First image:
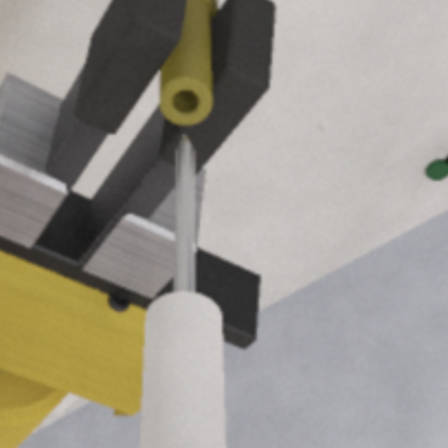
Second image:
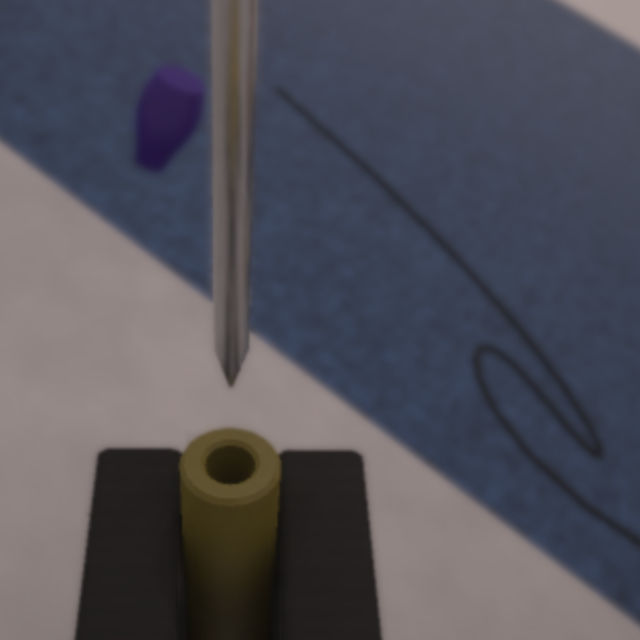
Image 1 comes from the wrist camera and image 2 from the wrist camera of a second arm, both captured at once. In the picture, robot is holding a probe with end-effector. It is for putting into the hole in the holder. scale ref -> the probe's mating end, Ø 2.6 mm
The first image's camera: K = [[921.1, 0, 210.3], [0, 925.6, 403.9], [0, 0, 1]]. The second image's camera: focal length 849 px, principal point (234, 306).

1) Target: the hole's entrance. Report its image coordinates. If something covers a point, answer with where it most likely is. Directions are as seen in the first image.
(185, 103)
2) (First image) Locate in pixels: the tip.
(185, 135)
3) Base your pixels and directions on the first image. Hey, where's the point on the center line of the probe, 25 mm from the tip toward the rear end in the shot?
(184, 247)
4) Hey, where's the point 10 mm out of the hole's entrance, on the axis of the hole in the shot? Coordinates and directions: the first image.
(185, 141)
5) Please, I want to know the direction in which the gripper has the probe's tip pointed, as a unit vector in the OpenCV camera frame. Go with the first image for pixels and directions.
[-0.01, -0.77, 0.64]
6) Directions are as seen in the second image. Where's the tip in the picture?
(231, 386)
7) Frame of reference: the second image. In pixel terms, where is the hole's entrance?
(230, 461)
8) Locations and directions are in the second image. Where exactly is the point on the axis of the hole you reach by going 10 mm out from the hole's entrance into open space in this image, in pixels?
(231, 371)
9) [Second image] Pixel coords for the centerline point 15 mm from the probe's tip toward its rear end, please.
(232, 215)
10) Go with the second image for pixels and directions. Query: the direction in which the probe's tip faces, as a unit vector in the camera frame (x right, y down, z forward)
[-0.01, 0.78, 0.63]
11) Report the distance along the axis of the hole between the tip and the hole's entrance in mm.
8.5 mm
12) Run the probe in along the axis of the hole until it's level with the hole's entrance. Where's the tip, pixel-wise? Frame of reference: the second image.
(230, 461)
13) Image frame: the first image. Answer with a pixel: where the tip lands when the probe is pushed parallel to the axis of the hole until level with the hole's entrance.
(185, 103)
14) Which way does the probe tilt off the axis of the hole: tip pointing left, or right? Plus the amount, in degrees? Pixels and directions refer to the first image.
0°
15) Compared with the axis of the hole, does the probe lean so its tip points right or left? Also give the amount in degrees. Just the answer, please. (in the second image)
0°
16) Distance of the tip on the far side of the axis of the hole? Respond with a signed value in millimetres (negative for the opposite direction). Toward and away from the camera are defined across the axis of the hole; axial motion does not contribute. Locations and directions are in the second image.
0.0
